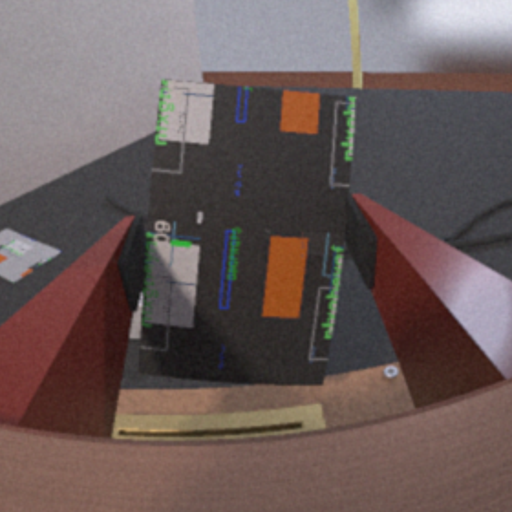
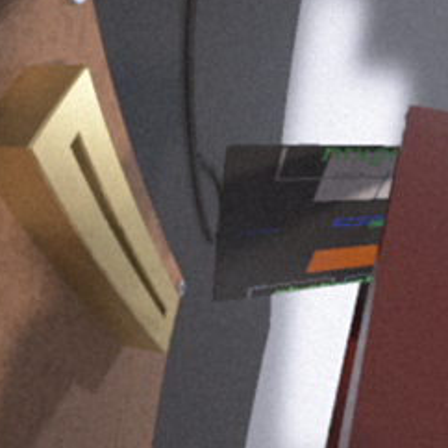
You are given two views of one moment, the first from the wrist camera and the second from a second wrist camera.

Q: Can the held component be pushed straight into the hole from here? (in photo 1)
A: Not yet. Tilt the held component's tail end 14° left and 19° toward the camera, pivoting on its tip. Shift the held component 9.5 mm left and 7.6 mm toward the camera. Then guide it straight in.
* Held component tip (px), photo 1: (231, 383)
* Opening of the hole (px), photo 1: (208, 432)
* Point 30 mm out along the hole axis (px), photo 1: (193, 372)
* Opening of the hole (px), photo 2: (129, 250)
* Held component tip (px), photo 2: (216, 242)
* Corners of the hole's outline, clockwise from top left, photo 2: (79, 134), (167, 308), (164, 317), (71, 146)
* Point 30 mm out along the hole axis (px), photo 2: (288, 271)
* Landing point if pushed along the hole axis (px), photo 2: (154, 234)
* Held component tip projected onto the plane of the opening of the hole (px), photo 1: (235, 409)
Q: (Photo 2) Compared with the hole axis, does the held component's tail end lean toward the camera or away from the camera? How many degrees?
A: Away, 20°
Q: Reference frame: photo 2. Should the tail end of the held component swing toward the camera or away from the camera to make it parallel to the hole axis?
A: Toward
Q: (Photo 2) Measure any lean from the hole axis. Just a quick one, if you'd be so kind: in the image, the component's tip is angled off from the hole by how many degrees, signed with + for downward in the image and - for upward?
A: +12°
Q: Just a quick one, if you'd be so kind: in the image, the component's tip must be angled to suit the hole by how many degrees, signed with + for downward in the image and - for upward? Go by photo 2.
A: -12°
